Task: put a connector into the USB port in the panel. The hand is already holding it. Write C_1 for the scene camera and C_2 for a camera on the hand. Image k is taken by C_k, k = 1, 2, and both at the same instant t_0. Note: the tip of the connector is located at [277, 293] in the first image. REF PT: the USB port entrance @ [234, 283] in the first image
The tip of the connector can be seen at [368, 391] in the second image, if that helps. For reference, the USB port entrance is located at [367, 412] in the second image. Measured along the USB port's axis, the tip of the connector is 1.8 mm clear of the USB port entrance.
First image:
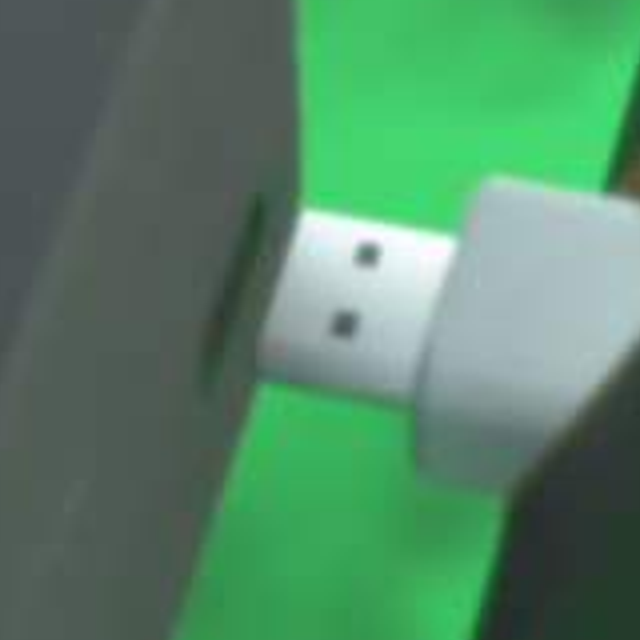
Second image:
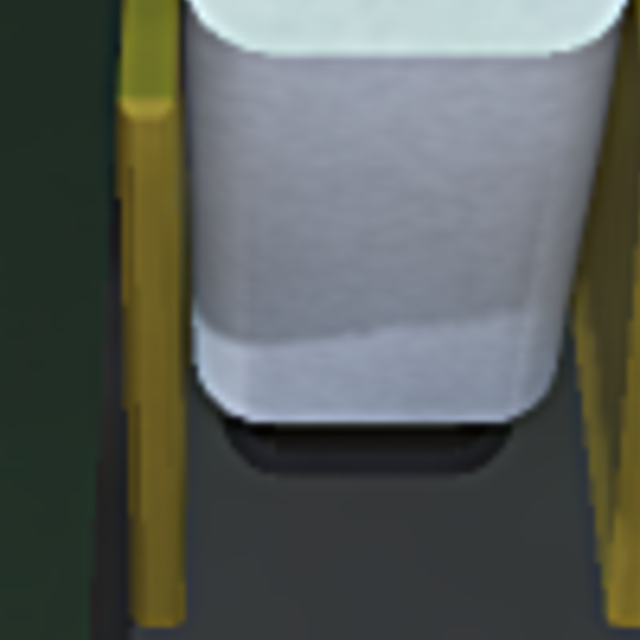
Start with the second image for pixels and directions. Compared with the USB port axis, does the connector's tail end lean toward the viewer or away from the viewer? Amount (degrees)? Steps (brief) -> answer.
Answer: If it were straight, the connector would be seen about 21° from end-on
It's seen about 21° from end-on
Its tail end leans 21 - 21 = 0°
Answer: 0 degrees
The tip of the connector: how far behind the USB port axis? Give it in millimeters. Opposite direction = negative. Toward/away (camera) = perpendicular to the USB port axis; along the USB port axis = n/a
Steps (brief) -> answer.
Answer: The second image: leading end at [368, 391], USB port at [367, 412]
The first image: leading end at [277, 293], USB port at [234, 283]
Let g be the gap along the axis, d the offset away from the second image's camera, and s the offset to the right in the second image
s ≈ 0.0 mm
In the second image it looks 0.7 mm out along the axis: 0.36 g + 0.93 d = 0.7
In the first image it looks 1.8 mm out along the axis: 0.98 g + 0.15 d - 0.13 s = 1.8
Solving: g = 1.8 mm, d = 0.0 mm
Answer: 0.0
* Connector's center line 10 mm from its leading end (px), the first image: [518, 340]
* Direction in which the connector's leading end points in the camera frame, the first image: [-0.97, -0.17, 0.15]
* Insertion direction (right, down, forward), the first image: [-0.97, -0.17, 0.15]
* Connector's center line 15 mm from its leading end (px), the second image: [382, 217]
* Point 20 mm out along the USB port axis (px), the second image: [385, 177]
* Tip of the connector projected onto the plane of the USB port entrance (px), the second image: [367, 410]
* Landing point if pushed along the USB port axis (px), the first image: [234, 284]
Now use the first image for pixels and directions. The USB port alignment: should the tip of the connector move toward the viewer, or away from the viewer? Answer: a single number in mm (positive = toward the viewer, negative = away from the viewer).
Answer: 0.1
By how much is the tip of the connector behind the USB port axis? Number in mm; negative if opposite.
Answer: 0.1
